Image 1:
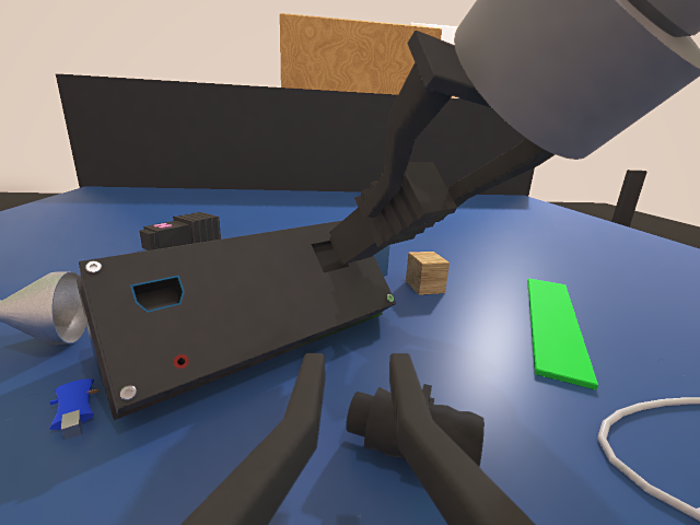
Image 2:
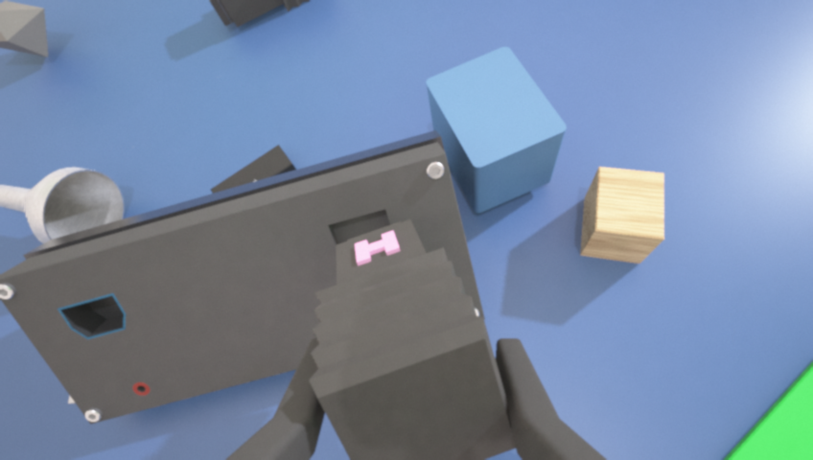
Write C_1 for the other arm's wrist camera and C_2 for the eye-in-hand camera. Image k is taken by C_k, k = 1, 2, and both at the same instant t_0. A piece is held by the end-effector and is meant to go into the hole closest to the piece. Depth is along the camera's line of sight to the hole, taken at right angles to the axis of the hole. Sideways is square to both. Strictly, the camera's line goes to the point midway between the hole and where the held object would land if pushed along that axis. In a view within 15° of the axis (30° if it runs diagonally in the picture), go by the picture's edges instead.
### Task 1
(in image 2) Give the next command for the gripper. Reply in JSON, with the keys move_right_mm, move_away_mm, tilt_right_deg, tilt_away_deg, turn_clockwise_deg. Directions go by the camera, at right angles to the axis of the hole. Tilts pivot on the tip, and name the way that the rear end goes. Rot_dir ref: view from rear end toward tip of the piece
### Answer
{"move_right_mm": -6.8, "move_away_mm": 0.6, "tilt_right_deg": -5, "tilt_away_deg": -1, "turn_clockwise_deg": 2}
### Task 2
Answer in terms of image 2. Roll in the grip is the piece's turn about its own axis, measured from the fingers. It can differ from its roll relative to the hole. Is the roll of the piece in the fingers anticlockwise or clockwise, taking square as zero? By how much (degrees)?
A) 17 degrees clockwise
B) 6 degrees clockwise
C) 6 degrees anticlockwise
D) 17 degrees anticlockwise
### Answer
D
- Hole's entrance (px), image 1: (330, 255)
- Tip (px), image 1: (345, 249)
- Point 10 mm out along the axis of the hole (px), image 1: (336, 249)
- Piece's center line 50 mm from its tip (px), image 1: (388, 216)
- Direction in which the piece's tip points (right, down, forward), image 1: [-0.58, 0.40, 0.71]
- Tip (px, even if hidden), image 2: (382, 253)
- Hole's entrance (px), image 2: (365, 243)
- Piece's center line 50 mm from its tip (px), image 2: (400, 326)
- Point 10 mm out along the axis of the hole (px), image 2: (364, 253)
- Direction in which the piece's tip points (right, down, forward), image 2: [-0.16, -0.38, 0.91]
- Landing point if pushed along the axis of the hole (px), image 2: (381, 242)
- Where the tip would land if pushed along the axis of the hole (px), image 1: (338, 255)
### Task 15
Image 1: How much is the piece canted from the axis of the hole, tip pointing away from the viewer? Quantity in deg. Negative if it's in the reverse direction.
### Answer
-3
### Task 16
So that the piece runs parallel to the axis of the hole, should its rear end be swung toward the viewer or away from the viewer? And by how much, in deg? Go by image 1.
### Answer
Toward, 3 degrees
